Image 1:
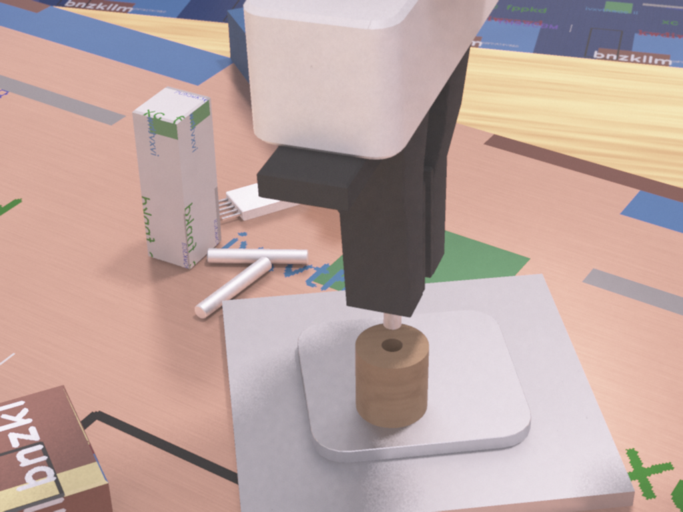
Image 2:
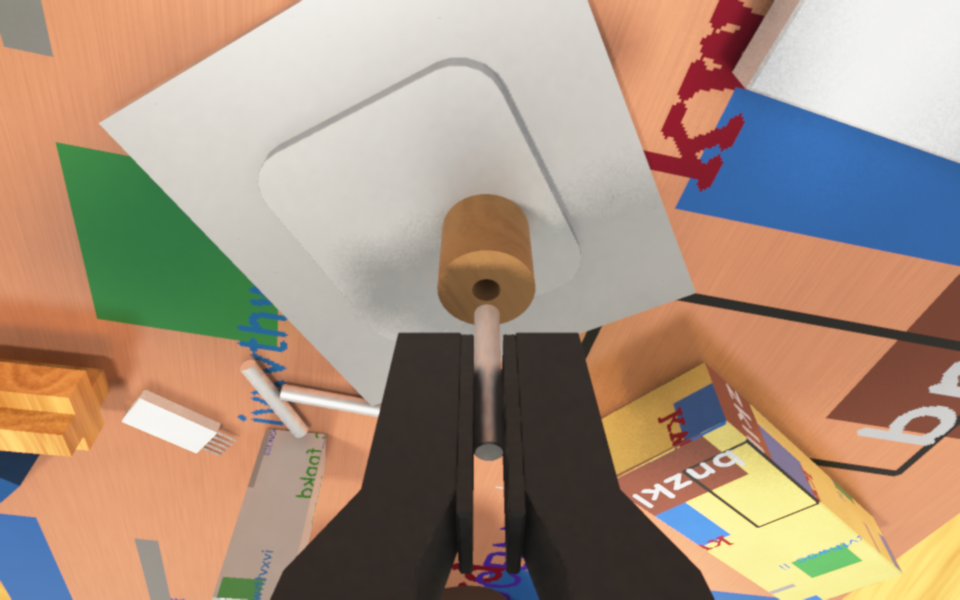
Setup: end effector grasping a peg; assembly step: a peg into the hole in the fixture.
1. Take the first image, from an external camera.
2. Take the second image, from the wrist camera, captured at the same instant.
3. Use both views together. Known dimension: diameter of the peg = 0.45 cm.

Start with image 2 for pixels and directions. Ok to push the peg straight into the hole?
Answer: Yes. It's lined up and straight, so push it straight in.
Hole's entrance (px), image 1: (392,345)
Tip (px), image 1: (392,324)
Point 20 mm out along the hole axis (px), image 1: (392,280)
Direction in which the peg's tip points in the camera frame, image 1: [-0.02, 0.82, 0.58]
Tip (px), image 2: (486,313)
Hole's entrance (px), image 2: (486,290)
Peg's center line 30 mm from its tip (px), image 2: (489,446)
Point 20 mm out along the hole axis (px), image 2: (487,367)
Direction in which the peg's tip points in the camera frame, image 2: [0.00, -0.63, 0.77]
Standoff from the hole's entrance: 6.5 mm
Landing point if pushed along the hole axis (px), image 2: (486,290)
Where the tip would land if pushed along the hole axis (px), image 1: (392,345)
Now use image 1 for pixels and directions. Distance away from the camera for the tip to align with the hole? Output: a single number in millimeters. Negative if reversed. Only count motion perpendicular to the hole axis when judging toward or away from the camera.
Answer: 0.1
